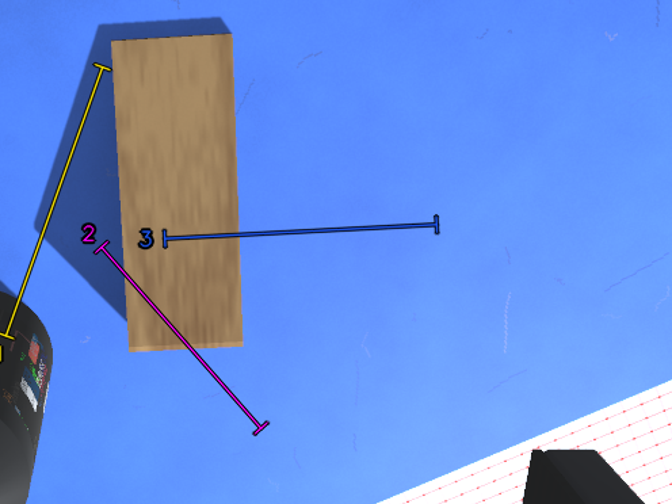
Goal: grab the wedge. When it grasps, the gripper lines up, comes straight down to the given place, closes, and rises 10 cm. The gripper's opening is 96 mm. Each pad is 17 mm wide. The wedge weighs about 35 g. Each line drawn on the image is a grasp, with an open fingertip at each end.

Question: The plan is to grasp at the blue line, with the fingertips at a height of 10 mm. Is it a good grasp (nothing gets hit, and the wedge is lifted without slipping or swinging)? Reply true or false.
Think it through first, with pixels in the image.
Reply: Open fingertips: (164, 238) and (436, 224)
Way in: a finger hits the wedge at (165, 268).
Answer: false
